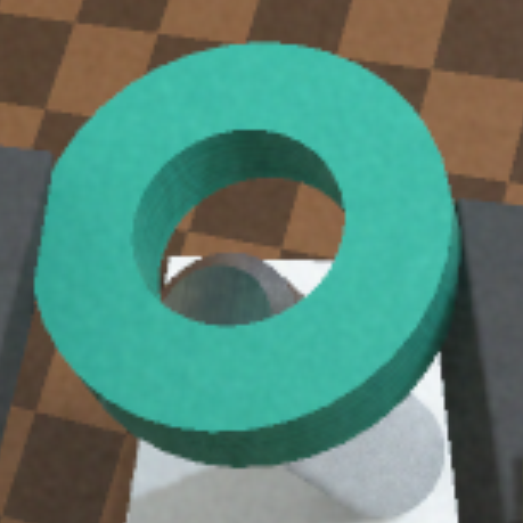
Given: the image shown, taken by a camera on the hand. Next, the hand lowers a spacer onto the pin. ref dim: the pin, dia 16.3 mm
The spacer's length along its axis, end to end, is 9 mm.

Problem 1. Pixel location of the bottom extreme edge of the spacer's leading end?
[253, 468]
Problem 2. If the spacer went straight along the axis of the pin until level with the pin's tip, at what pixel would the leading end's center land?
[294, 300]
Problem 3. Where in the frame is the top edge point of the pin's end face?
[214, 265]
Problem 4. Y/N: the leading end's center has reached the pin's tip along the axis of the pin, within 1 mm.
no
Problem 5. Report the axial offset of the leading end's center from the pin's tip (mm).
10.0 mm
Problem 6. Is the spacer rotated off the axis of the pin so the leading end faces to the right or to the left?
left
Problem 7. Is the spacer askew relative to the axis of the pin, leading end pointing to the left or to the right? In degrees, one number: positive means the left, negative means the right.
8
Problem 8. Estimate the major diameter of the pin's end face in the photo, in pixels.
126 px
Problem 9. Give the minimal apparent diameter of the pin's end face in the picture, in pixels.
110 px
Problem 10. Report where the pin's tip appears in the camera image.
[213, 324]
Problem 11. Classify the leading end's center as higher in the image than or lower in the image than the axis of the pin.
higher
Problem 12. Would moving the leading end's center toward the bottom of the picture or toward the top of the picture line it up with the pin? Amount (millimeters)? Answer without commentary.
down, 1.6 mm
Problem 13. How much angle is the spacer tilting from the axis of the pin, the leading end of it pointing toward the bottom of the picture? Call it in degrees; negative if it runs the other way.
7
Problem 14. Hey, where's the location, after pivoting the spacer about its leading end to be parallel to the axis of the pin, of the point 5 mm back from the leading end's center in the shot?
[240, 253]
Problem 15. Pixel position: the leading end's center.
[259, 269]
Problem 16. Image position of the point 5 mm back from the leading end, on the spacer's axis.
[247, 246]
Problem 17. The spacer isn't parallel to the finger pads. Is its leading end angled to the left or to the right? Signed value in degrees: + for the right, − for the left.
17
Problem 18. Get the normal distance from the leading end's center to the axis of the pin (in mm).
8.6 mm
